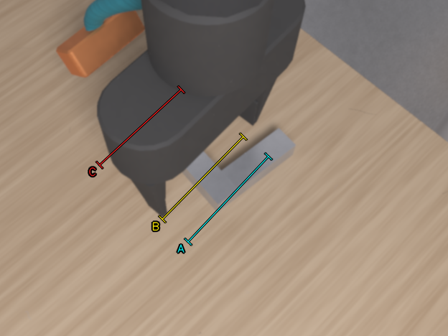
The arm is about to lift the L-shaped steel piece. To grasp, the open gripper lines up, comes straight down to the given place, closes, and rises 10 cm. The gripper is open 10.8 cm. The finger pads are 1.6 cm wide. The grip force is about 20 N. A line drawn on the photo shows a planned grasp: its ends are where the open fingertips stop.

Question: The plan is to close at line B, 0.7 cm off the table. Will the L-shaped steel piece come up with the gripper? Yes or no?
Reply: Yes
